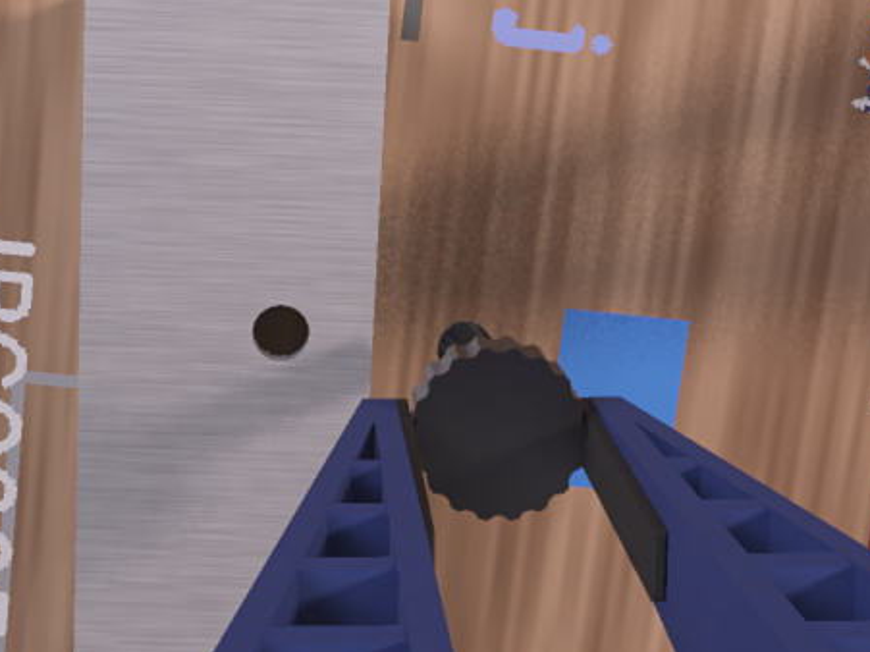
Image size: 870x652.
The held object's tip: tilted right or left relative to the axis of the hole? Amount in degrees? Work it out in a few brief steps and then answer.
Tip at (464, 348)
50 mm back along its center line: (499, 434)
If it were straight, that would be at (507, 472)
The difference has a component of 8.7 px left
At about 9.24 px/mm, that's 8.7 / 9.24 = 0.9 mm
Its rear end leans asin(0.9 / 50) = 1° that way, so its tip points right
So: Right, 1°
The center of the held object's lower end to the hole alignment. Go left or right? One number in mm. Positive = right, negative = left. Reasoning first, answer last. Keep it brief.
Tip at (464, 348), hole at (280, 333)
Gap along the axis ≈ 17.1 mm
Pushed straight in, it lands at (454, 317)
Its miss has a component of 173.4 px right
Scale that way ≈ 6.7 px/mm
Offset = 173.4 / 6.7 = 25.9 mm
So: -25.9
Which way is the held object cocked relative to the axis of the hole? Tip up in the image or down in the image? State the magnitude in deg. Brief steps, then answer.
Tip at (464, 348)
50 mm back along its center line: (499, 434)
If it were straight, that would be at (507, 472)
The difference has a component of 37.7 px up in the image
At about 8.83 px/mm, that's 37.7 / 8.83 = 4.3 mm
Its rear end leans asin(4.3 / 50) = 5° that way, so its tip points down in the image
So: Down, 5°
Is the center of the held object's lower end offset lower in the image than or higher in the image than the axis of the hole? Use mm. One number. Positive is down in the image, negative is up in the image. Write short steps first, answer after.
Tip at (464, 348), hole at (280, 333)
Gap along the axis ≈ 17.1 mm
Pushed straight in, it lands at (454, 317)
Its miss has a component of 14.9 px up in the image
Scale that way ≈ 6.5 px/mm
Offset = 14.9 / 6.5 = 2.3 mm
So: -2.3
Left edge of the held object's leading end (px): (437, 348)
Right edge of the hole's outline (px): (309, 333)
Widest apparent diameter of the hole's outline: 58 px
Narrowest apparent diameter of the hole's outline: 55 px
